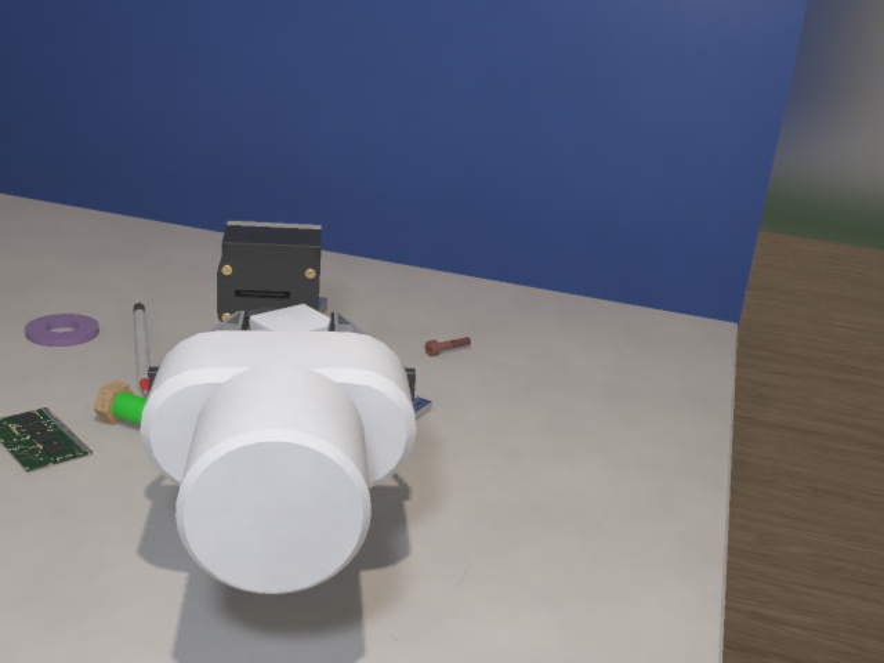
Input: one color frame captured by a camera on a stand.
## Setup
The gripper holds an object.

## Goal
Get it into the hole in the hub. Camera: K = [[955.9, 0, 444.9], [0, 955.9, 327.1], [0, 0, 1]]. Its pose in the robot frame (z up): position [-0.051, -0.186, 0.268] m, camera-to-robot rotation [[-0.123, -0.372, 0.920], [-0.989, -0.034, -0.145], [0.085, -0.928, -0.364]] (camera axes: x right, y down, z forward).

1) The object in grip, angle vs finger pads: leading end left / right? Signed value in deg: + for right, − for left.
-35

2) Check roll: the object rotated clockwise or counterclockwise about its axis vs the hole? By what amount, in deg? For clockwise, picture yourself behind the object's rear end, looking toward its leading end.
1° counterclockwise

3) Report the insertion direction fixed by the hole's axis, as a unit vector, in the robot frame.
[1.00, 0.00, 0.00]

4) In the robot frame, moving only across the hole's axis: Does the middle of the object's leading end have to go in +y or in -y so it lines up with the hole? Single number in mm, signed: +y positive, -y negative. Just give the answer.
3

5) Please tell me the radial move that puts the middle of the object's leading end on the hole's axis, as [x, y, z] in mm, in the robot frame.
[0.0, 3.2, 0.0]

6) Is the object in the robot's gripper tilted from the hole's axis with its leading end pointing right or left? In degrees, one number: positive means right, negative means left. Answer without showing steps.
-34

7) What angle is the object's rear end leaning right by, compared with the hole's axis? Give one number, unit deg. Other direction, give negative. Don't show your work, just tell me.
34
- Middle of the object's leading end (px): (266, 310)
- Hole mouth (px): (262, 294)
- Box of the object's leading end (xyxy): [241, 301, 290, 319]
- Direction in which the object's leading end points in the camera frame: [-0.67, -0.32, 0.67]
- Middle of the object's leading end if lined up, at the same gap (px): (260, 310)
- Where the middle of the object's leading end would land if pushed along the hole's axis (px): (268, 294)
